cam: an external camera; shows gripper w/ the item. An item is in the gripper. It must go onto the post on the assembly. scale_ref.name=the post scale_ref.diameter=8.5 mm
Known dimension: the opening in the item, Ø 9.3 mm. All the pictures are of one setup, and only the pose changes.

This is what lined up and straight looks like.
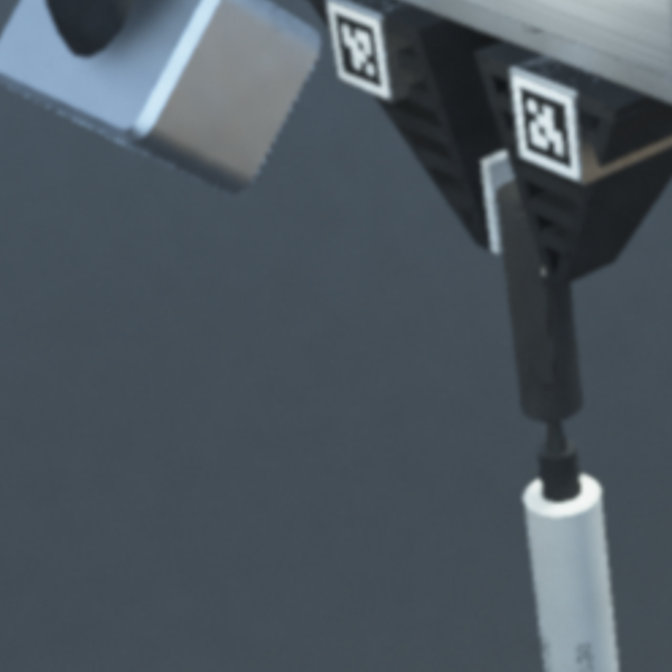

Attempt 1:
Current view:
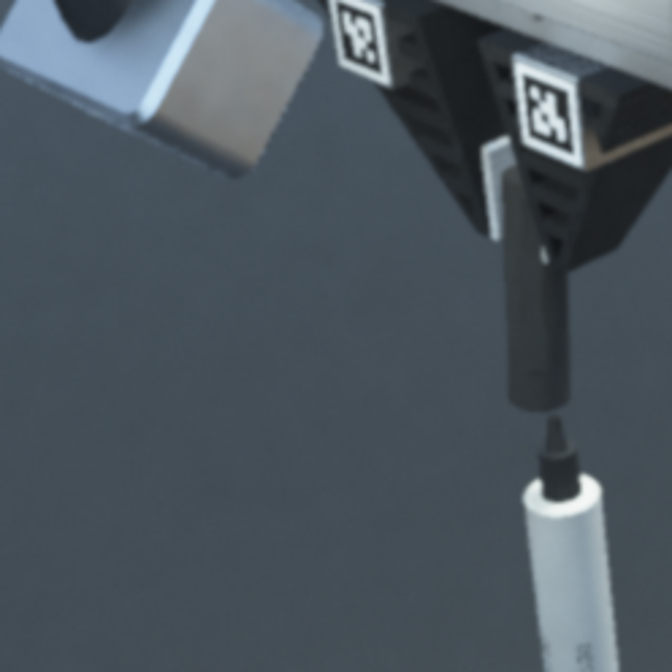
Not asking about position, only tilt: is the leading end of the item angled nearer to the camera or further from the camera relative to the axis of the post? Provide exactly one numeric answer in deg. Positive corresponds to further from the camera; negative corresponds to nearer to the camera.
-3
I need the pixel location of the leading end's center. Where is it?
(539, 398)

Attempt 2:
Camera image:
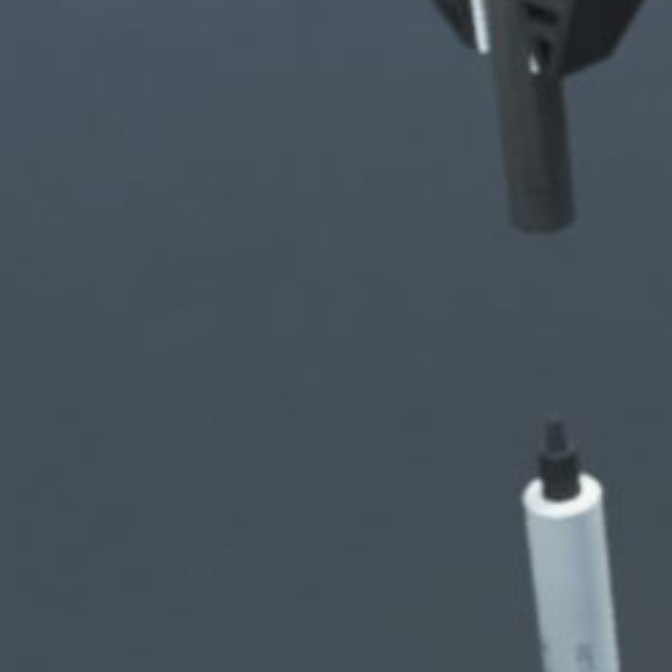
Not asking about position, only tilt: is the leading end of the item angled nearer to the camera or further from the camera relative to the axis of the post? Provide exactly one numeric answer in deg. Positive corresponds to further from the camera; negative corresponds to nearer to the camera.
0
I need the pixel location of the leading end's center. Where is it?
(543, 219)

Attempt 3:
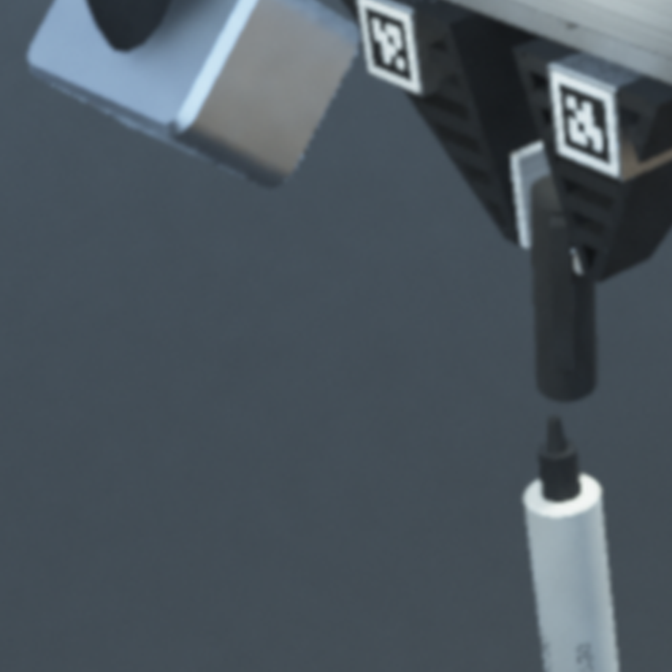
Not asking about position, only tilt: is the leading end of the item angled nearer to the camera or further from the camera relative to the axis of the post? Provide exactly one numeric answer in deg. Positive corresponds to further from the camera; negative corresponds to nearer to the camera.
11
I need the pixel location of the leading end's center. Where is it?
(566, 383)

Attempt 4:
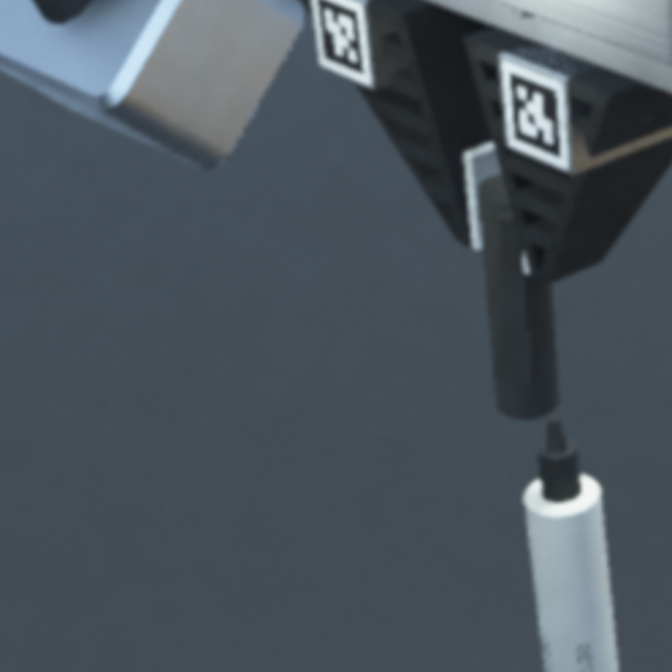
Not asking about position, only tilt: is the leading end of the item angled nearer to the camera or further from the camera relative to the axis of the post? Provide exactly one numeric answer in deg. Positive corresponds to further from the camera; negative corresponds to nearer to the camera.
4
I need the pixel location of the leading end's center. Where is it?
(527, 402)

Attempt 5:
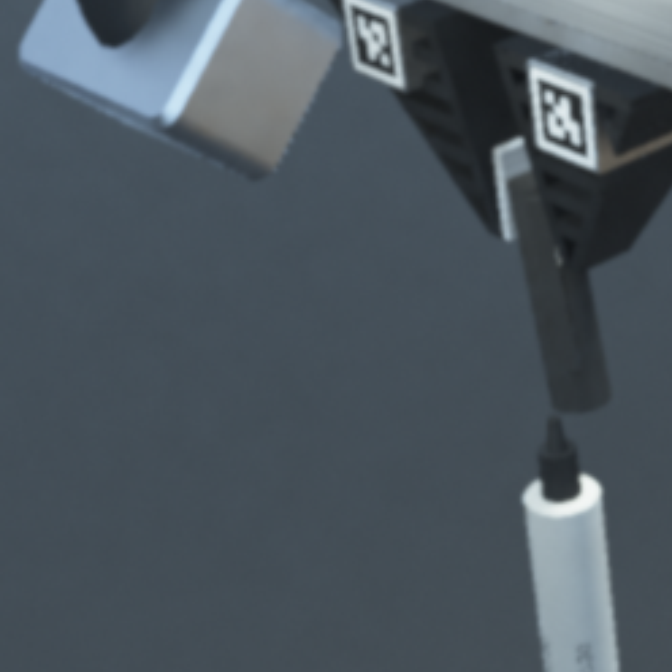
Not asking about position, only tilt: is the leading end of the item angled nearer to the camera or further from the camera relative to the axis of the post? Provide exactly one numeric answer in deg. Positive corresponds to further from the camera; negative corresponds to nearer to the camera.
-7
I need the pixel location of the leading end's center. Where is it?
(582, 400)

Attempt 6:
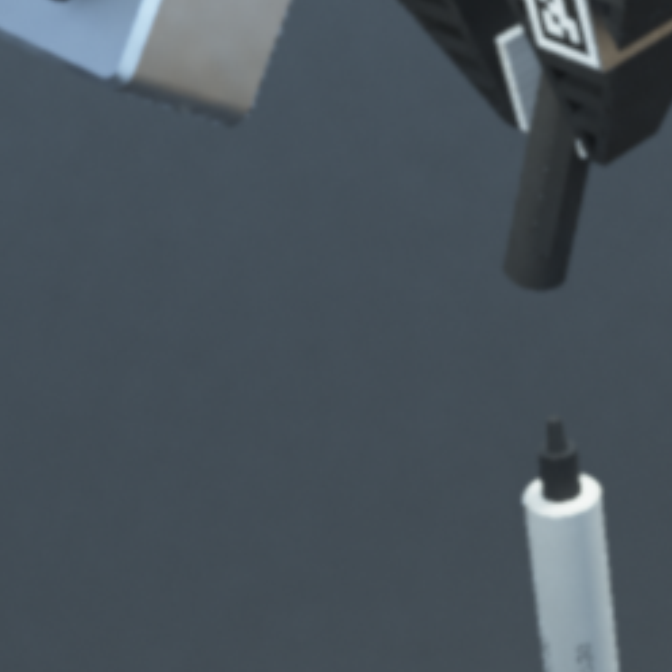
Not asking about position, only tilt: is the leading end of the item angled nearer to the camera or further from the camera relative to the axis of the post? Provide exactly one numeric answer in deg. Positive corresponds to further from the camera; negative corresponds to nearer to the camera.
9
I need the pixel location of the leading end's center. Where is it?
(534, 272)

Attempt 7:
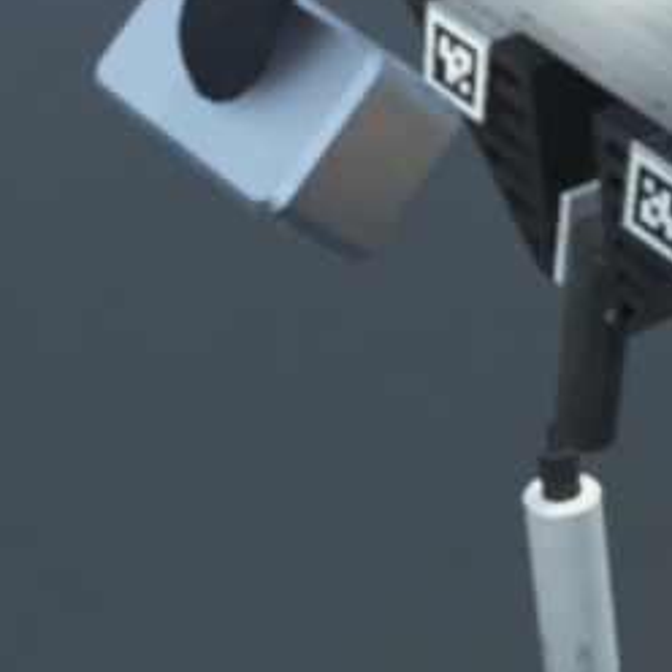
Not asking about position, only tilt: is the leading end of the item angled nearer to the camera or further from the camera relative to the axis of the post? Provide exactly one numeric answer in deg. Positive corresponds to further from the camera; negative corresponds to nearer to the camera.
9
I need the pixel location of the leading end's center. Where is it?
(584, 432)
